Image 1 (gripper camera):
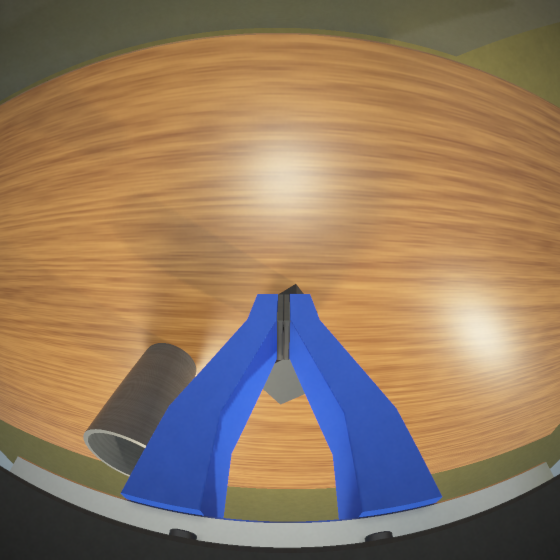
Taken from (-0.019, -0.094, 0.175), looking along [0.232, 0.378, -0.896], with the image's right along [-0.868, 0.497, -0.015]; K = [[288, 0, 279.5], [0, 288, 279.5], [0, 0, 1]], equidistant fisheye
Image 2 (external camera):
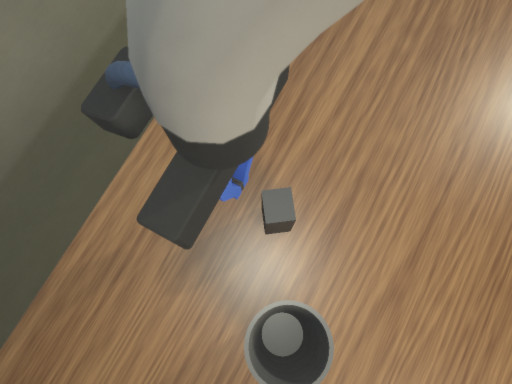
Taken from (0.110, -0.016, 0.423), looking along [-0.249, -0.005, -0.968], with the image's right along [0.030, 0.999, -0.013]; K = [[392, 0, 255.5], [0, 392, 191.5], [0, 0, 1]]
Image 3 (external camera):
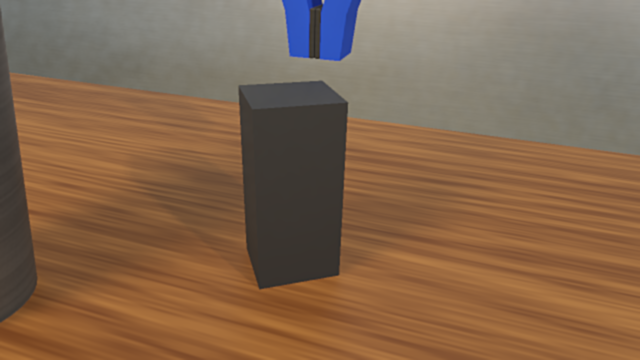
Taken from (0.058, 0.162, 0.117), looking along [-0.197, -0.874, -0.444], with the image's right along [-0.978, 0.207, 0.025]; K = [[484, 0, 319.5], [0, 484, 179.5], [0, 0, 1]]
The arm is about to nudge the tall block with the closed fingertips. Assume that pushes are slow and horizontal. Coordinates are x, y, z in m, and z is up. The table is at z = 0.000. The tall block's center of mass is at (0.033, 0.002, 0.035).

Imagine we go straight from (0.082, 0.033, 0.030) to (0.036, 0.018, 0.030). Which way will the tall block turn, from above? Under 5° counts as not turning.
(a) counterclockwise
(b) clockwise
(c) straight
a

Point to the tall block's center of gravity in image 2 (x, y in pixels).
(277, 212)
